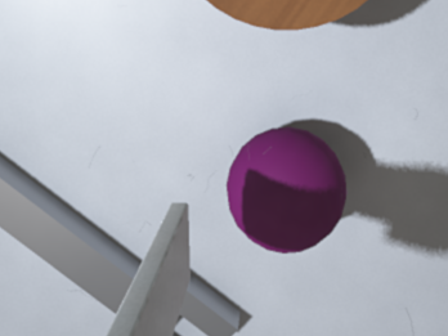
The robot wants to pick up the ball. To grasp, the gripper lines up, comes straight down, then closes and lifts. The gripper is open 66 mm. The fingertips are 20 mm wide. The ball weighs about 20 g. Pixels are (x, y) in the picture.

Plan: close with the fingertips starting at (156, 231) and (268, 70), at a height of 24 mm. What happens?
A finger catches its edge, and pushes it aside.
